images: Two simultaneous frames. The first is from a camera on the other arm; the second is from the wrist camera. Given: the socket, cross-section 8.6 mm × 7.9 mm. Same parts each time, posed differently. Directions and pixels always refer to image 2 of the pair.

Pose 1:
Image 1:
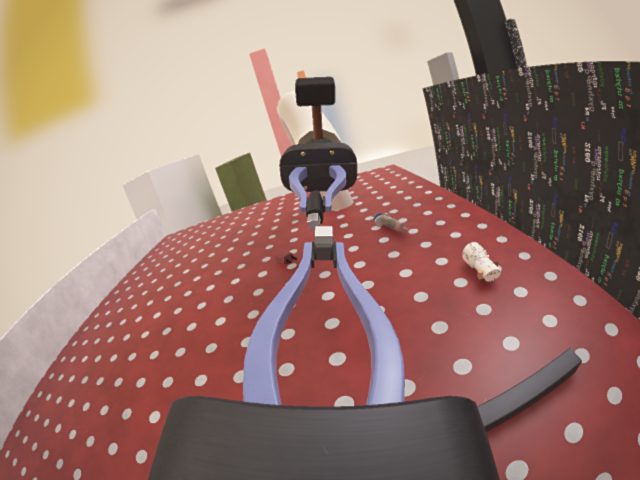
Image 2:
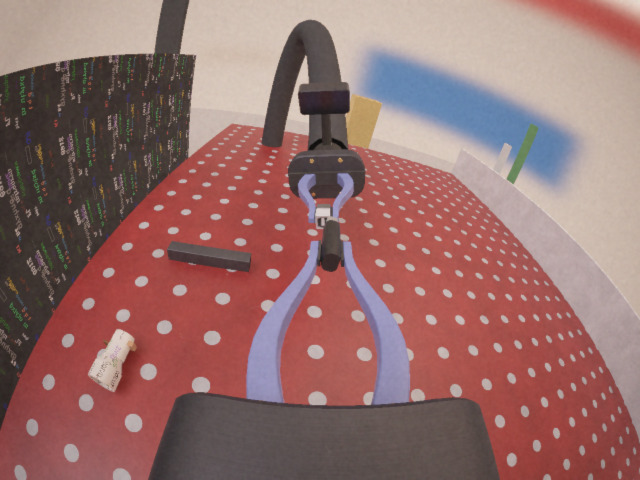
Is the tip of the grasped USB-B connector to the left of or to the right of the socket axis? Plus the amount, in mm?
Right, 6 mm

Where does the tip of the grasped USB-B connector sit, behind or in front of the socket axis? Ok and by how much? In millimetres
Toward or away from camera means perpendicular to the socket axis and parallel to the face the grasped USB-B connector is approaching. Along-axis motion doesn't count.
In front, 4 mm

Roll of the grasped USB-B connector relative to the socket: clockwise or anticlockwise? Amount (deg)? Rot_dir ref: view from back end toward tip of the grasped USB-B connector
Clockwise, 18°

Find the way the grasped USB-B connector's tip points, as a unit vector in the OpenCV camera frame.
[0.03, -0.50, 0.86]

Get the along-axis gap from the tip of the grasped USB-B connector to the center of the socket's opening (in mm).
6 mm

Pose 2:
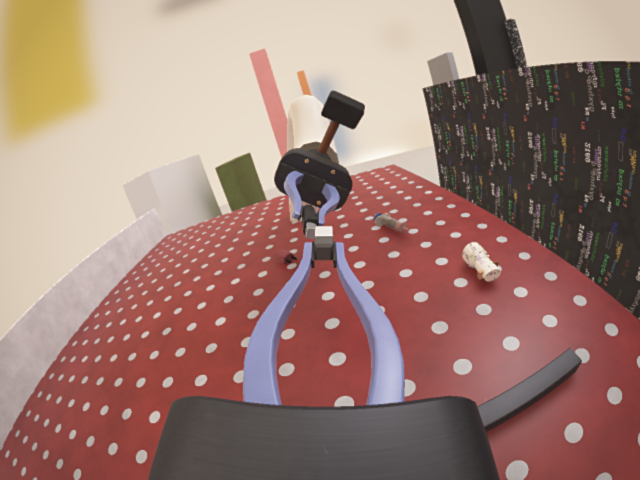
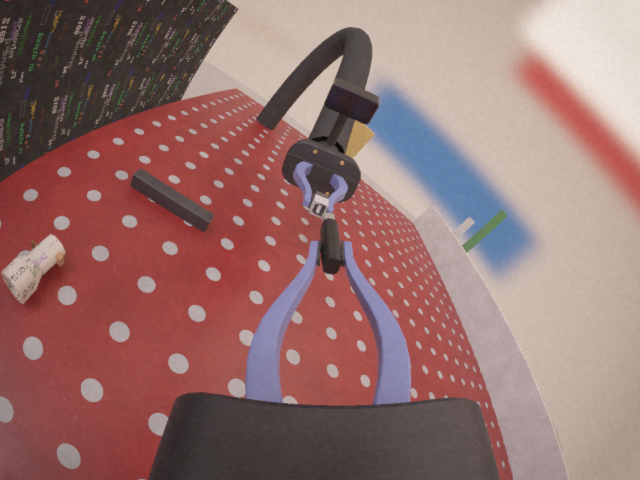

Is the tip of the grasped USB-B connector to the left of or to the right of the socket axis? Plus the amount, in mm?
Right, 7 mm

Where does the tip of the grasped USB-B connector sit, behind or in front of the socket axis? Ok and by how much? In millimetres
Behind, 5 mm

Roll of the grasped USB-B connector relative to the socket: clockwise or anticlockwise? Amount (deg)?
Anticlockwise, 8°

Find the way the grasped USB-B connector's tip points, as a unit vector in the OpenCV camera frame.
[-0.03, -0.60, 0.80]

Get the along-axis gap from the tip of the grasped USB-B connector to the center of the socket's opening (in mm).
3 mm
